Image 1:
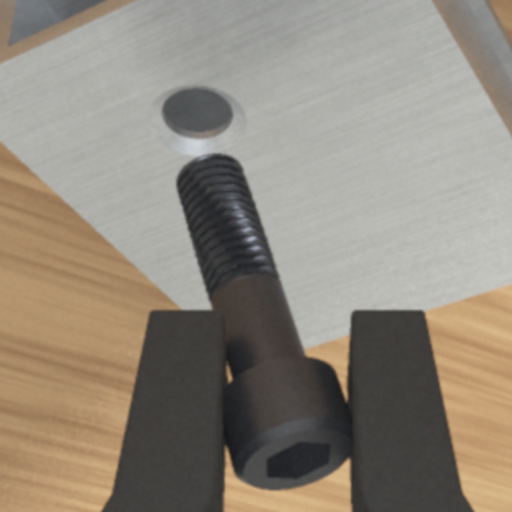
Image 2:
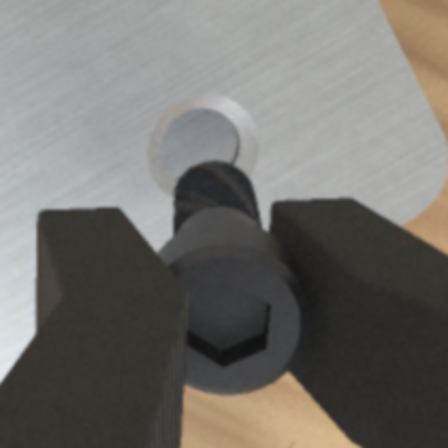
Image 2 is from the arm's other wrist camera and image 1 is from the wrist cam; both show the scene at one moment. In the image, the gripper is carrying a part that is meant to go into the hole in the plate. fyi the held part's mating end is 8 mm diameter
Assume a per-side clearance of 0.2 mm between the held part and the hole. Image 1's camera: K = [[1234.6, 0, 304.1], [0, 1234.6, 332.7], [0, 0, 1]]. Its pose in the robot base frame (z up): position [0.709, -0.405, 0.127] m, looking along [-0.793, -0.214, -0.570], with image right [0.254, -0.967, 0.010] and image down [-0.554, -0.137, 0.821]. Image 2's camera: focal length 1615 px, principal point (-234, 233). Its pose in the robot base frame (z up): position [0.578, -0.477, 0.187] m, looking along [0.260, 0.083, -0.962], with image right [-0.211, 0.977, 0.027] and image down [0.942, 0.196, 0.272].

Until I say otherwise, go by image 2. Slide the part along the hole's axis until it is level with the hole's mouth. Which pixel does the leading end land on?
(184, 172)
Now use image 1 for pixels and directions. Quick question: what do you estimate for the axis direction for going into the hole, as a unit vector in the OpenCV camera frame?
[-0.01, -0.82, 0.57]
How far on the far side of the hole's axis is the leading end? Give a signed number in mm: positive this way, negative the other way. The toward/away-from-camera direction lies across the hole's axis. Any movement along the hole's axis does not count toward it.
-2.4
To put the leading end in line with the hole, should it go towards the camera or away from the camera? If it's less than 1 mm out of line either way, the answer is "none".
away
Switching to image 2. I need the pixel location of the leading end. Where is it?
(214, 197)
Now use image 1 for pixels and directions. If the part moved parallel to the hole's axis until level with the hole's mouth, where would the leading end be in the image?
(212, 107)
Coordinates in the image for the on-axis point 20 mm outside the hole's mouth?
(189, 254)
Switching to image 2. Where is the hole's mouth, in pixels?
(203, 150)
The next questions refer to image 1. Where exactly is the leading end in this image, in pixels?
(209, 176)
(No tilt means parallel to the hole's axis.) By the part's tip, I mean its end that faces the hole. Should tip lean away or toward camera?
toward
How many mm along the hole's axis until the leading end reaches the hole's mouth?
10.7 mm
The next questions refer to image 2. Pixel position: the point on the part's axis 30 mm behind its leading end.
(223, 293)
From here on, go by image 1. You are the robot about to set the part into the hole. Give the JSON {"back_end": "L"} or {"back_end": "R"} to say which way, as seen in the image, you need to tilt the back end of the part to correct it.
{"back_end": "L"}
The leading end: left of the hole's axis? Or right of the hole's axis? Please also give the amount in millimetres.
right, 1.7 mm
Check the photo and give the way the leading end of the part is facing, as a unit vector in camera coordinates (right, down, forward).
[-0.27, -0.79, 0.55]
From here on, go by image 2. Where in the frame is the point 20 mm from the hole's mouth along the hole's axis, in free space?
(265, 198)
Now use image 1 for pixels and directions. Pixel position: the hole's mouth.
(196, 121)
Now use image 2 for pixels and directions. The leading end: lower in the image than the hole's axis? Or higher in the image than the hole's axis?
lower
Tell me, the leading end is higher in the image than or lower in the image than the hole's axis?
lower
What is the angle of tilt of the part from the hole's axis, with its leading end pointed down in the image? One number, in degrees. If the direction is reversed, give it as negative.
-1
